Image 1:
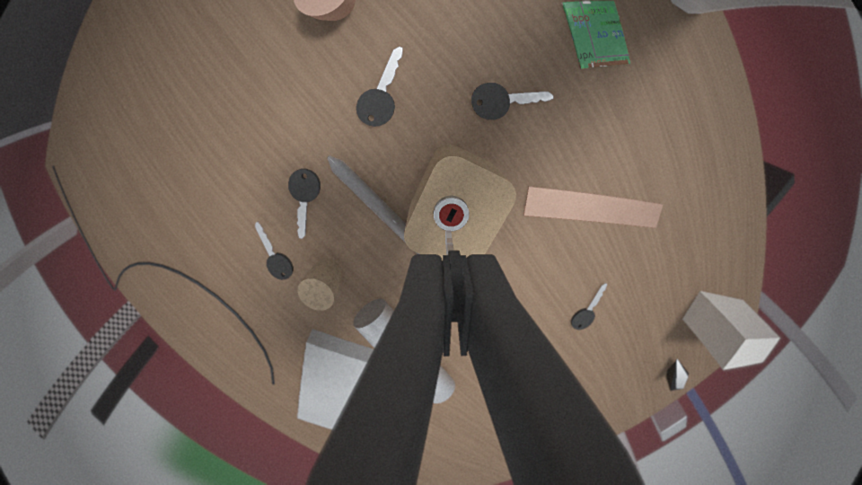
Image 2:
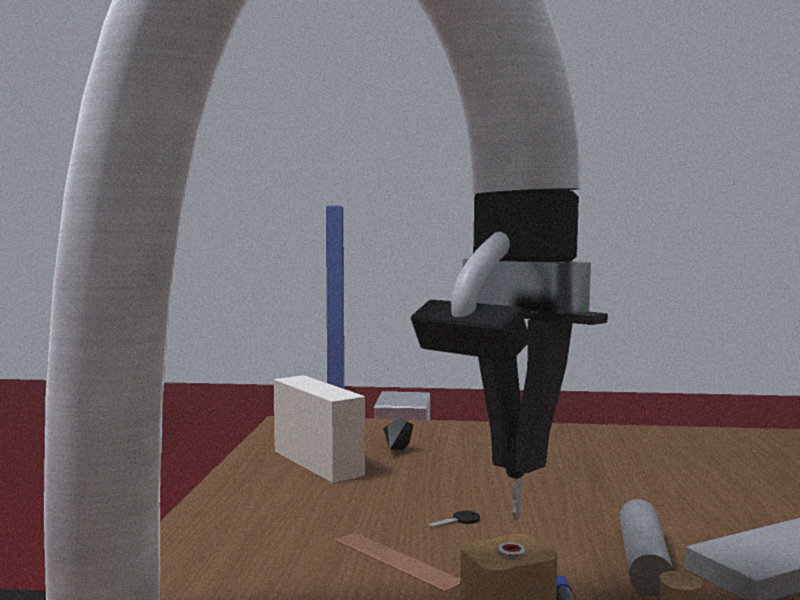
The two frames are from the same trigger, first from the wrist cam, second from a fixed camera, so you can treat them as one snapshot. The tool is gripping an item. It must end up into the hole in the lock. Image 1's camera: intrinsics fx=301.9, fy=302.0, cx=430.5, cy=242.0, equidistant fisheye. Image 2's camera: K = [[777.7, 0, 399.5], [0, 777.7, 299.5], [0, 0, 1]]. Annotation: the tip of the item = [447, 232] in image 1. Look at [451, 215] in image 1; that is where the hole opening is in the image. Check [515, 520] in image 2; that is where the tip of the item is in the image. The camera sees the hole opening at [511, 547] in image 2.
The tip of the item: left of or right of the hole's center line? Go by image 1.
Left
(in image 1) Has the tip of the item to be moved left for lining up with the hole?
No
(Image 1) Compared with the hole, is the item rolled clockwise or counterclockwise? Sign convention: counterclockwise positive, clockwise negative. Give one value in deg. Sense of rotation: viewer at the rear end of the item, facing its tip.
24.5
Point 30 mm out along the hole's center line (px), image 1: [455, 242]
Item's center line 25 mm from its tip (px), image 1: [451, 263]
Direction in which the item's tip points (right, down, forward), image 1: [0.00, -0.46, 0.89]
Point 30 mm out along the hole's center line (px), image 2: [512, 503]
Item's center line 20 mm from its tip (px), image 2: [516, 489]
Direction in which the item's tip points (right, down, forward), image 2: [-0.01, 1.00, 0.08]
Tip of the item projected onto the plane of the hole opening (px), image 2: [515, 548]
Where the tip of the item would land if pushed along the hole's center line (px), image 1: [446, 216]
